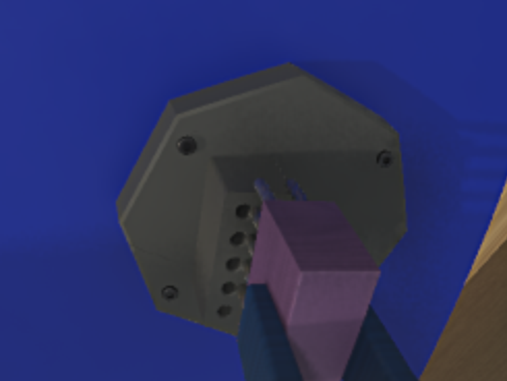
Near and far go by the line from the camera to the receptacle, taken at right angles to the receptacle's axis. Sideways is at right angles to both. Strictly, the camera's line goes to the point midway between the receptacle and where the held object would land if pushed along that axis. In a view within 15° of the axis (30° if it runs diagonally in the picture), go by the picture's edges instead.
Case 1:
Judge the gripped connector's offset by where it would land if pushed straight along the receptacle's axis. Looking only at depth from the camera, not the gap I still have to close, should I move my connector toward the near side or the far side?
Toward the far side.
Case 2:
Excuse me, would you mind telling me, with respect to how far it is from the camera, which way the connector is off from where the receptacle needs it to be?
Too near the camera
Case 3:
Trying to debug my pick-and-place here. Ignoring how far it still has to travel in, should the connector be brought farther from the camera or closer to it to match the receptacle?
Farther
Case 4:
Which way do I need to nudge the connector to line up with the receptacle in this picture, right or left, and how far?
Left, 6.8 mm
